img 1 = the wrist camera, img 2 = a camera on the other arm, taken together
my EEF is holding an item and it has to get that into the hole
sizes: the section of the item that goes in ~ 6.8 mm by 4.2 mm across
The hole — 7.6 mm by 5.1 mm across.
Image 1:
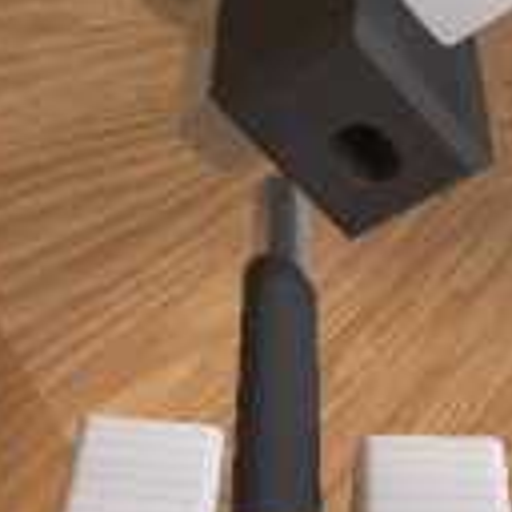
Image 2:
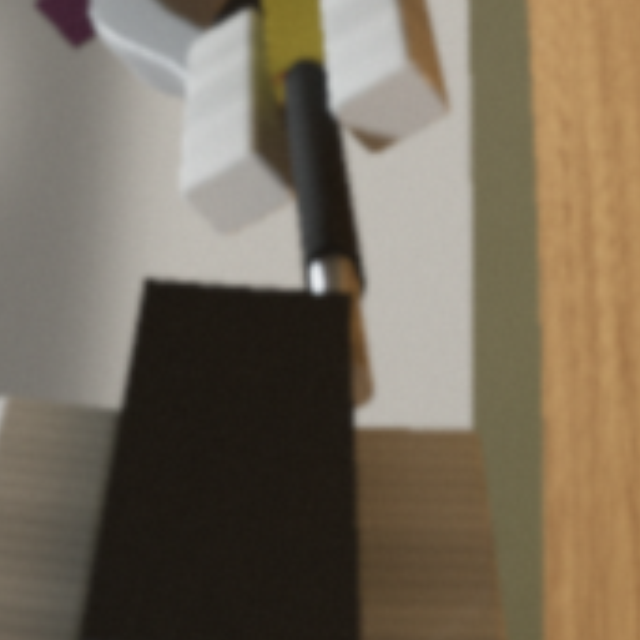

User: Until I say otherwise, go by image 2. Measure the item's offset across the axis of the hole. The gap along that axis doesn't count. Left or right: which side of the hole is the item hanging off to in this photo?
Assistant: right

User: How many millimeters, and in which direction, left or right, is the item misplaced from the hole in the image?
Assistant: 10 mm, right

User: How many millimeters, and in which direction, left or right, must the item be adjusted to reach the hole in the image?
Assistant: 10 mm, left

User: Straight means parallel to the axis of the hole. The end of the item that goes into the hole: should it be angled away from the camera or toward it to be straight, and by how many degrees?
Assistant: Toward the camera, 5°

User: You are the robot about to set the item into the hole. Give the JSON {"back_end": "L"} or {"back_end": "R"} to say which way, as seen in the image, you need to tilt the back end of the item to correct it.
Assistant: {"back_end": "R"}

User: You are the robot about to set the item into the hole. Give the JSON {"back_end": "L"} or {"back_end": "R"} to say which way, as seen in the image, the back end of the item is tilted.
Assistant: {"back_end": "L"}
